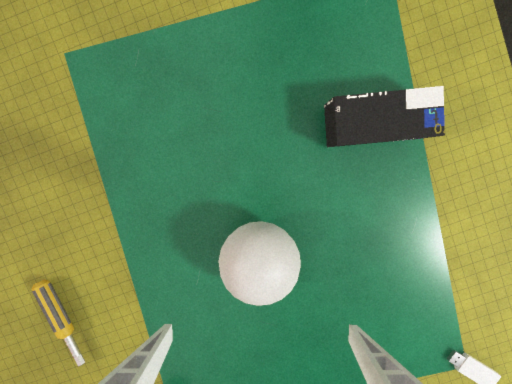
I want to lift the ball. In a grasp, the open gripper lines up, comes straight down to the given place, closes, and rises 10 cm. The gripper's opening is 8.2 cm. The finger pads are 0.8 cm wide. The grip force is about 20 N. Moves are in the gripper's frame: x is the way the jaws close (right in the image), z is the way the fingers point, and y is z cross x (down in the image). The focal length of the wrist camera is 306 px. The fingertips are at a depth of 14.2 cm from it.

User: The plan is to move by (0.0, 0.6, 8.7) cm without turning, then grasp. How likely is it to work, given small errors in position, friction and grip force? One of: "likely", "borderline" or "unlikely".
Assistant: unlikely

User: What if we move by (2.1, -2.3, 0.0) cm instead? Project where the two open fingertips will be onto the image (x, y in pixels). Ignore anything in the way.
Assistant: (216, 285) and (396, 285)

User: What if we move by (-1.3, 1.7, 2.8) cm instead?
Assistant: (164, 333) and (310, 333)

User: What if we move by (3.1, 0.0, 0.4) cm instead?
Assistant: (238, 328) and (411, 328)
